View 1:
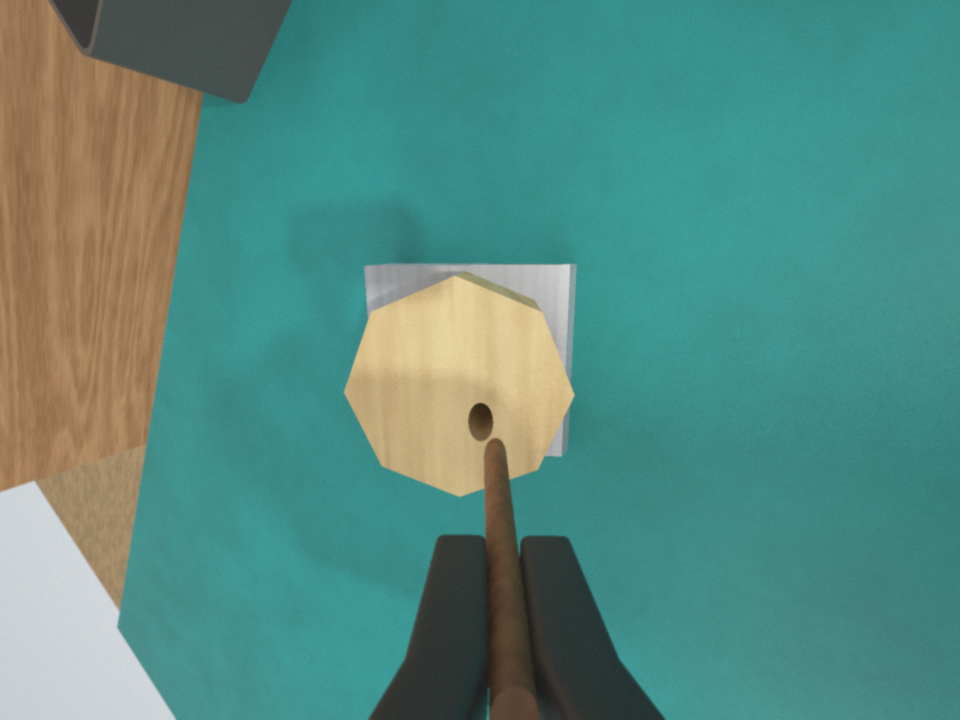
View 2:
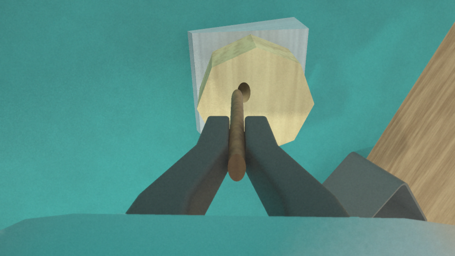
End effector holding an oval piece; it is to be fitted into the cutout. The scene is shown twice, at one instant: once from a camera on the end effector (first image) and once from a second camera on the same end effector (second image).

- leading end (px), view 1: [495, 456]
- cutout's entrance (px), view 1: [480, 422]
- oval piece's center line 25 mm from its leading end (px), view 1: [499, 517]
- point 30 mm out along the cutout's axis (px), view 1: [473, 472]
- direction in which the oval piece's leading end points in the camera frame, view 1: [0.00, -0.29, 0.96]
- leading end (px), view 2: [237, 99]
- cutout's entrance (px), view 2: [243, 92]
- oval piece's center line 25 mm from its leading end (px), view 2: [237, 119]
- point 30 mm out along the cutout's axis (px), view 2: [248, 116]
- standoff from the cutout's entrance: 15.9 mm
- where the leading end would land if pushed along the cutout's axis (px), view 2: [235, 88]
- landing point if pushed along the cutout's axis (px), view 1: [496, 432]
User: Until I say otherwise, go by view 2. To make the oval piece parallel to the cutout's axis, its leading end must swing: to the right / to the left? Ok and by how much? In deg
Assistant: 3 deg left
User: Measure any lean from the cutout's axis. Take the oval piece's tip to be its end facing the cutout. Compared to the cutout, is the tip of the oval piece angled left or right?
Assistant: Right.
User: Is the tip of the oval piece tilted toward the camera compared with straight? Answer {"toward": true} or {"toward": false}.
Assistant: {"toward": false}
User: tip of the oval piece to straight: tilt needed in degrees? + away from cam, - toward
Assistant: -3°
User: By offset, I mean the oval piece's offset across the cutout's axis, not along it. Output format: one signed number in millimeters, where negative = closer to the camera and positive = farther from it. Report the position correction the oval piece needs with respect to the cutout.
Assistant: 3.7
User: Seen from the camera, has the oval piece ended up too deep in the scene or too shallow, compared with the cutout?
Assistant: Too shallow
